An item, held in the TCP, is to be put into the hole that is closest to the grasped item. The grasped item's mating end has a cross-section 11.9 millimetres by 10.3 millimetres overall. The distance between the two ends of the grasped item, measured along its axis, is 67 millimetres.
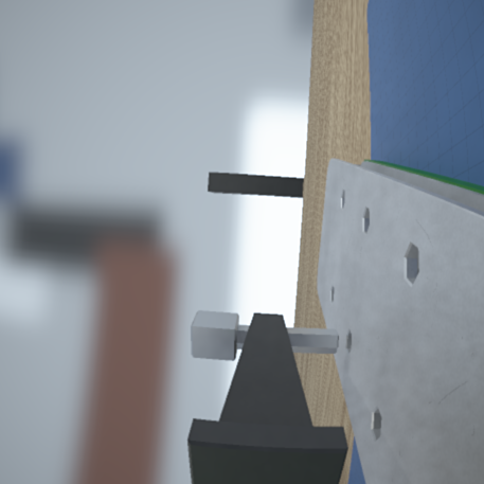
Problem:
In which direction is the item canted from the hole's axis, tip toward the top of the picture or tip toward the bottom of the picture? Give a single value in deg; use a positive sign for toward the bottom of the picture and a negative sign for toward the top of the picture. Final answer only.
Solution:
0
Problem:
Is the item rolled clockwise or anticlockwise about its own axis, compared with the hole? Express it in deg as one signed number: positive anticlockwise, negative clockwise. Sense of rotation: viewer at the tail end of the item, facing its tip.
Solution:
0
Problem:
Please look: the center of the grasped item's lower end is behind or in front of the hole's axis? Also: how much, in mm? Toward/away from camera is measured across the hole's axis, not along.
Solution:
Unclear from this view: somewhere between 3.0 mm in front and 8.0 mm behind. A closer look or another angle would help.
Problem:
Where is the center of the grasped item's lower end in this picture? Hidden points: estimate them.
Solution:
(336, 341)
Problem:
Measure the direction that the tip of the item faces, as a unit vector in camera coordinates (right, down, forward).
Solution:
[1.00, 0.06, 0.03]
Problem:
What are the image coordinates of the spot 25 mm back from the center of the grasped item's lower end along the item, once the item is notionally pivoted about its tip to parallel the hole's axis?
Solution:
(283, 339)
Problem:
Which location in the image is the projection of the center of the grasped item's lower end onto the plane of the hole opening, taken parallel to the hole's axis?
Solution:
(348, 341)
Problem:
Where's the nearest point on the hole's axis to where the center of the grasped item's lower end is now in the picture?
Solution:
(336, 341)
